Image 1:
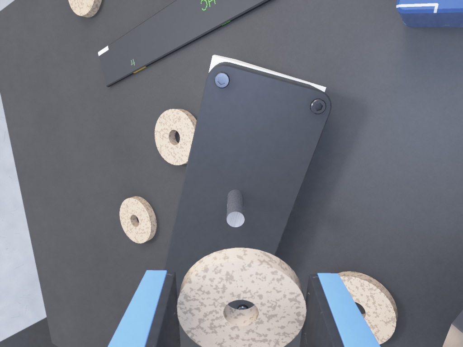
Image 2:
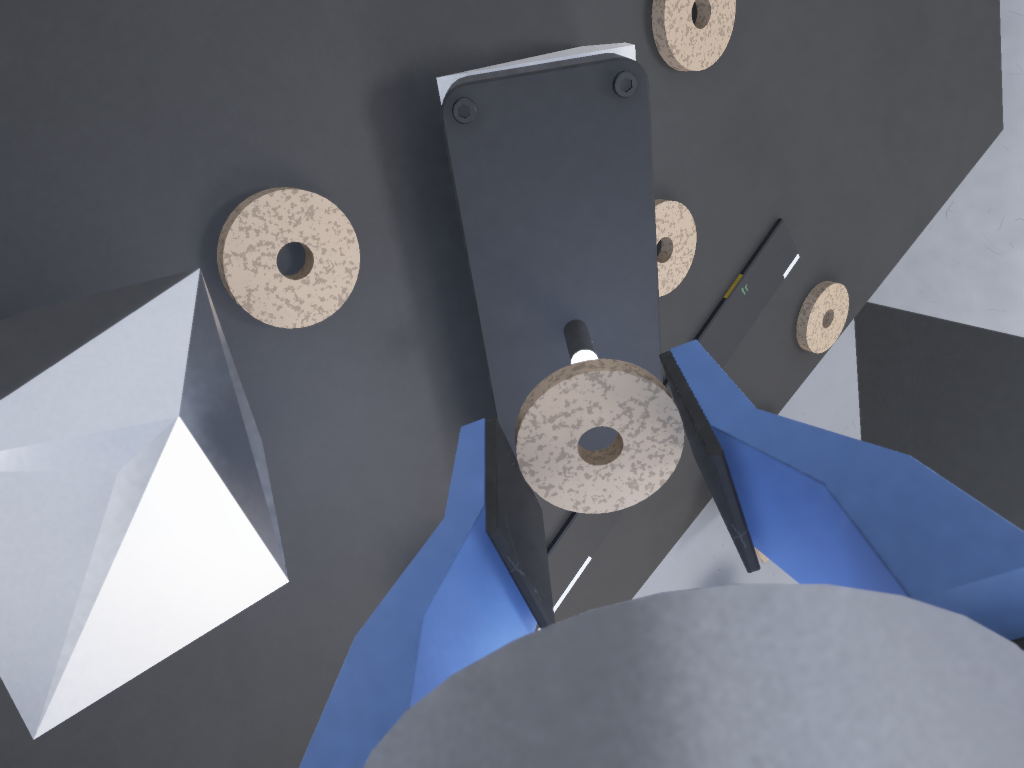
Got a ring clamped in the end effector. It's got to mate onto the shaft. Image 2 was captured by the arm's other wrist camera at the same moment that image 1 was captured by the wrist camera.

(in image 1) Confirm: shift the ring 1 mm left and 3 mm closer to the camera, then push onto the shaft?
Yes. It's already straight, so go ahead.
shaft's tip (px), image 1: [235, 219]
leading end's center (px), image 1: [241, 297]
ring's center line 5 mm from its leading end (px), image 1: [241, 312]
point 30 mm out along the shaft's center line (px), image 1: [235, 277]
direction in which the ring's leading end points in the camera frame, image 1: [0.03, -0.39, 0.92]
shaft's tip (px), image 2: [584, 362]
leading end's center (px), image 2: [596, 431]
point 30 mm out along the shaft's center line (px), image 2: [604, 429]
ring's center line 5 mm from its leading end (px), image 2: [600, 445]
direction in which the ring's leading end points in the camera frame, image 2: [-0.04, -0.46, 0.89]
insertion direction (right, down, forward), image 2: [-0.03, -0.48, 0.88]
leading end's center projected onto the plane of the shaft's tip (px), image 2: [575, 354]
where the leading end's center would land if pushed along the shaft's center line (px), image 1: [239, 226]
